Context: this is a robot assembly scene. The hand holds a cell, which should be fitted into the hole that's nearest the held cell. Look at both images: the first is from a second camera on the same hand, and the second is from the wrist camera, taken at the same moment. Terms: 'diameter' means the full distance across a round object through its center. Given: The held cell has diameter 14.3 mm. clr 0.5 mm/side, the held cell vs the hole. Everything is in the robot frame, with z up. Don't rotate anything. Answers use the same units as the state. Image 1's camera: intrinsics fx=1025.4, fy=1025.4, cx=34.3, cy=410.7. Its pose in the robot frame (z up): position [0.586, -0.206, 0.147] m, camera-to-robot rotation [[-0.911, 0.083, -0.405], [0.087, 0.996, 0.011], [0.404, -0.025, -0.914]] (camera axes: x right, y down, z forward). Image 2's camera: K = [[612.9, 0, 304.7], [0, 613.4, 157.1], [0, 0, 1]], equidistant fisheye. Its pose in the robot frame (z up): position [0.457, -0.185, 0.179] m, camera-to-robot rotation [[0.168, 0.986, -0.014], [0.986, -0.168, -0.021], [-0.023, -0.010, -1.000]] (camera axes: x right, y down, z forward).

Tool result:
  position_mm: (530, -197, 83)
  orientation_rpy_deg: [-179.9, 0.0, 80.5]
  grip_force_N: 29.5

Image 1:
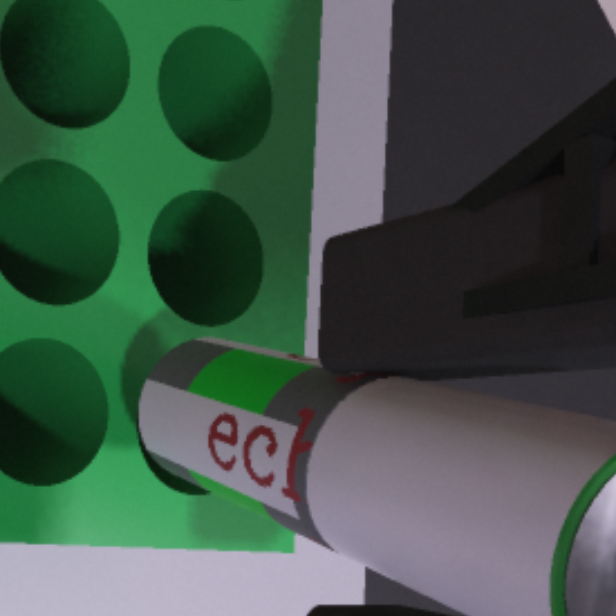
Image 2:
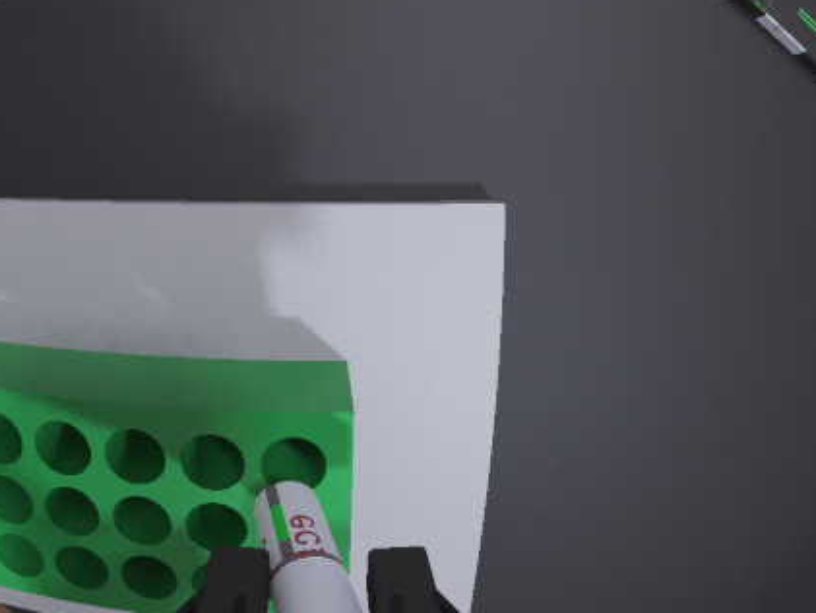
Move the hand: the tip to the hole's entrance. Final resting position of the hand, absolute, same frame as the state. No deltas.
(525, -195, 74)
